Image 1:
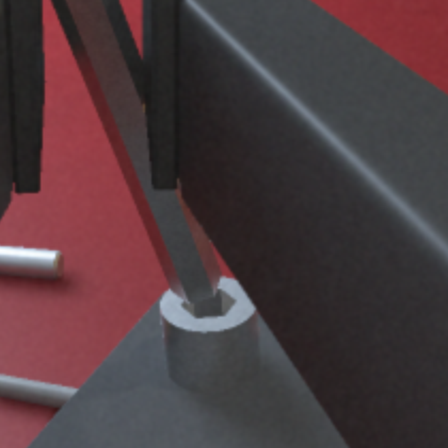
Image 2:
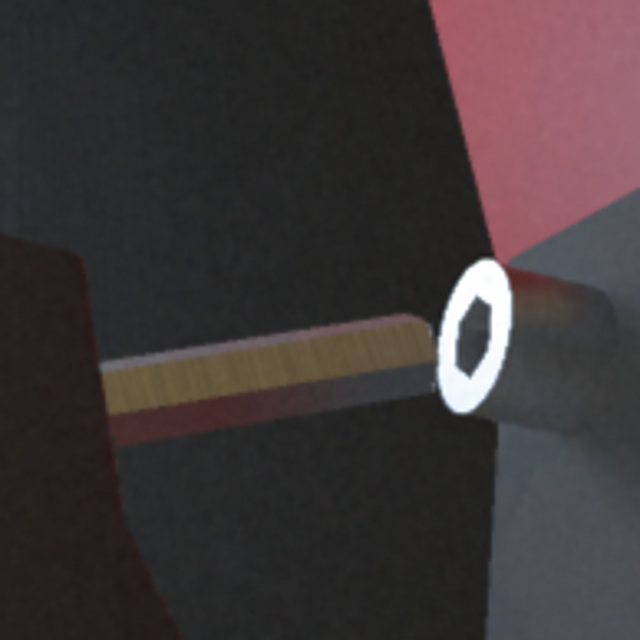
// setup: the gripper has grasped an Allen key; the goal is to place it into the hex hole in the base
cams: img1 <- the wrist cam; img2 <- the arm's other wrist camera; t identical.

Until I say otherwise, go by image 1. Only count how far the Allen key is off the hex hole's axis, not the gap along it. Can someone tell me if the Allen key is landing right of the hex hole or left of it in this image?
It's landing left of it.
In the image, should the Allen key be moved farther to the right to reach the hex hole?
Yes
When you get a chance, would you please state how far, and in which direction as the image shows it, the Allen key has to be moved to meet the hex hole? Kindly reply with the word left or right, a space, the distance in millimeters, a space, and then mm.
right 1.1 mm
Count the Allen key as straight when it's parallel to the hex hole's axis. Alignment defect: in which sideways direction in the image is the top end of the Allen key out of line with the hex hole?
Left
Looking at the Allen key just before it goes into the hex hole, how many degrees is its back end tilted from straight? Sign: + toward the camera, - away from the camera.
+18°
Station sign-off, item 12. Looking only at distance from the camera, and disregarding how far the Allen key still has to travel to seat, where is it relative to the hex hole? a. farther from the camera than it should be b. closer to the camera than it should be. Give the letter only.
b
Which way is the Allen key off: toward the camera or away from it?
Toward the camera, 1.7 mm.
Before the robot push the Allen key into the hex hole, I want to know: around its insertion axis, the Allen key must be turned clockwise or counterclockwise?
Clockwise
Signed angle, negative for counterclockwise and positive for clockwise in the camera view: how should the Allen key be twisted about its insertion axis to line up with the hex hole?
8°
